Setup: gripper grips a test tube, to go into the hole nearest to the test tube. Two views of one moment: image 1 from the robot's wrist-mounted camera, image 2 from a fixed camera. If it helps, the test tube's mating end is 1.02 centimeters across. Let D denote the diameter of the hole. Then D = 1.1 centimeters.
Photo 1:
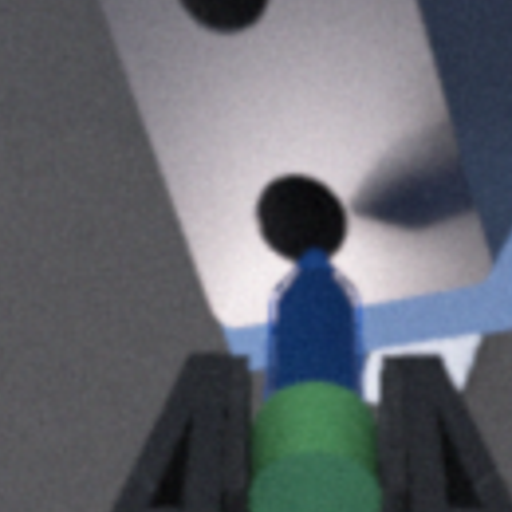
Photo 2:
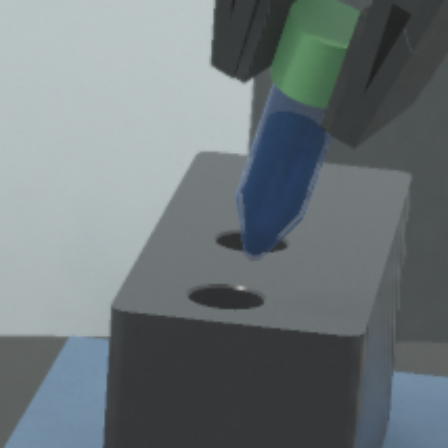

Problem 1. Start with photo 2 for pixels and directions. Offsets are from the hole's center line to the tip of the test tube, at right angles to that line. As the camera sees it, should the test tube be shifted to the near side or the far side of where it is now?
the far side
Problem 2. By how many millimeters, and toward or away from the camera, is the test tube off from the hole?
2.9 mm toward the camera.
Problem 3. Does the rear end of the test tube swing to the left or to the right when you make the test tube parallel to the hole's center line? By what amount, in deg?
Left, 12 degrees
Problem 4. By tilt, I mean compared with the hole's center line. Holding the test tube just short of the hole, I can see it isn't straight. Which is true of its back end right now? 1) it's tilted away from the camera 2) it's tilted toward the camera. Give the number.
2
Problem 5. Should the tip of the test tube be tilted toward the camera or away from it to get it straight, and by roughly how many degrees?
Toward the camera, 17°
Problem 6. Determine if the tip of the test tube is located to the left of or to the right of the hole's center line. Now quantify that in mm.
Right, 3.3 mm
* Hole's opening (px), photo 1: x=301, y=220
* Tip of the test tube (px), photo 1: x=315, y=258
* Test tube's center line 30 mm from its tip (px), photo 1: x=315, y=430
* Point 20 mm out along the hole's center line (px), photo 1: x=239, y=288
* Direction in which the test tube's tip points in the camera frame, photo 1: [0.00, -0.61, 0.79]
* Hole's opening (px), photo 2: x=226, y=296
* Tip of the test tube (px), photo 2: x=252, y=255
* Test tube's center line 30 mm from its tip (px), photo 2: x=312, y=83
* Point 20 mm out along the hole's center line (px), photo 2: x=236, y=163
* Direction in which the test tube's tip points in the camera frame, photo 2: [-0.28, 0.74, 0.61]
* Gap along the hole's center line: 7.4 mm
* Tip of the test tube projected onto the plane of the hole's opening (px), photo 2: x=248, y=304
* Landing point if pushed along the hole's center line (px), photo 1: x=335, y=234
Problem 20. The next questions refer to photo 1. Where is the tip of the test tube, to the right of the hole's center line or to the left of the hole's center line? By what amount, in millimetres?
Right, 4.2 mm
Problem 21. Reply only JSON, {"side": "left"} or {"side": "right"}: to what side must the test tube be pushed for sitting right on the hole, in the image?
{"side": "left"}
